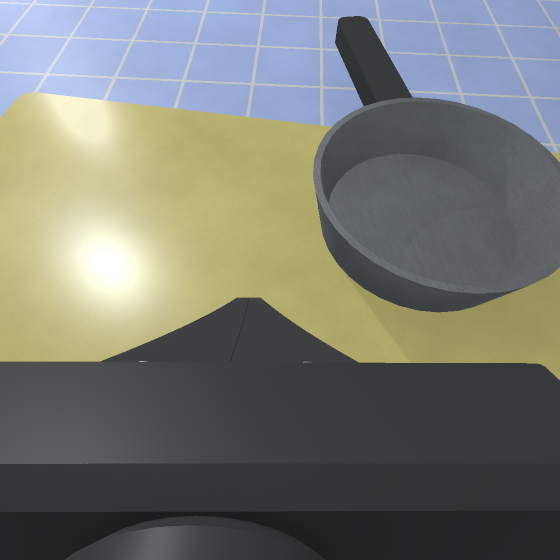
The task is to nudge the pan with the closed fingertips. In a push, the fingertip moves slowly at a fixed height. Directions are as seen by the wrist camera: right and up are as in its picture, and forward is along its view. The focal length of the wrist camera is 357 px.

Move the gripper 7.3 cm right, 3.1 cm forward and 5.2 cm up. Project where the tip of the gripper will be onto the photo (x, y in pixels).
(404, 190)

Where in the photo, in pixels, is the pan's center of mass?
(419, 196)

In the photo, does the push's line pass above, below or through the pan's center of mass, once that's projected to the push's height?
Through it

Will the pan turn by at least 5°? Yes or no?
No

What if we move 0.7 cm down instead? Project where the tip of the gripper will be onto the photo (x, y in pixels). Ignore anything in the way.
(249, 318)
